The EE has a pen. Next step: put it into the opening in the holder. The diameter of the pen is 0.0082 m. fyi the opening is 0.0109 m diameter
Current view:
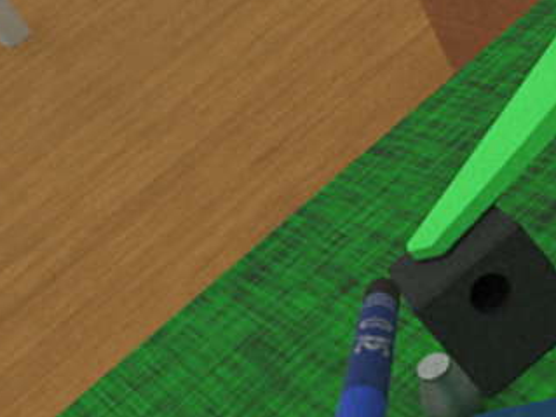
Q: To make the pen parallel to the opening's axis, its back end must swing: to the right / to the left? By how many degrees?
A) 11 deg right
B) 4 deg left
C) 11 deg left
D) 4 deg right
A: A
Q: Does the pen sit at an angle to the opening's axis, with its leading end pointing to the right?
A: yes
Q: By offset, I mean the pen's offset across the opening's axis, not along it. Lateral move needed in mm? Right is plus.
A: 27.9 mm
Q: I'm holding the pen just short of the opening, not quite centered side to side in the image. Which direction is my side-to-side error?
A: Leftward.
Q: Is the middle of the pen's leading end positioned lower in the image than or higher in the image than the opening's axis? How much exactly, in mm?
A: higher, 3.8 mm
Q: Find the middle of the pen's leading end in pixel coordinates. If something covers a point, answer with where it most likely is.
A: [382, 293]
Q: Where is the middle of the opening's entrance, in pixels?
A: [491, 294]
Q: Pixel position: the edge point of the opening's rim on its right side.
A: [513, 294]
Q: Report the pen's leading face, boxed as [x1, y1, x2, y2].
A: [369, 280, 396, 306]
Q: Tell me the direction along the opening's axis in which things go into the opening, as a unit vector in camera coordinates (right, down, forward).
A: [-0.13, -0.19, 0.97]
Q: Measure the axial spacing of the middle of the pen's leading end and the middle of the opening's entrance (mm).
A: 9.7 mm
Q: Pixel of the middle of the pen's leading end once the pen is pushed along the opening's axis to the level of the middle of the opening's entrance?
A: [376, 283]
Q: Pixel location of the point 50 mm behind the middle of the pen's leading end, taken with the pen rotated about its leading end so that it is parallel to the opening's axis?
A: [423, 361]
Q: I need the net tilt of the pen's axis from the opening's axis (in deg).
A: 11 deg
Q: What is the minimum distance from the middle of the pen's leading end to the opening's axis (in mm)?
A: 28.2 mm
